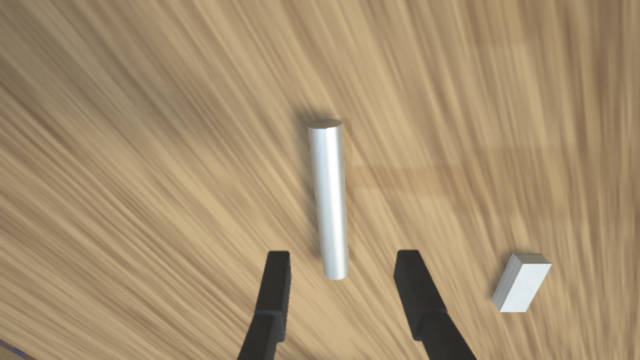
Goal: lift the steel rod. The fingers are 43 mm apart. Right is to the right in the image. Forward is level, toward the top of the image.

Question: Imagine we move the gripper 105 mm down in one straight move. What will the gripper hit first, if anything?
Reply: The table

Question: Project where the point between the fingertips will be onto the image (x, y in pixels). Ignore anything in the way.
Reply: (331, 162)
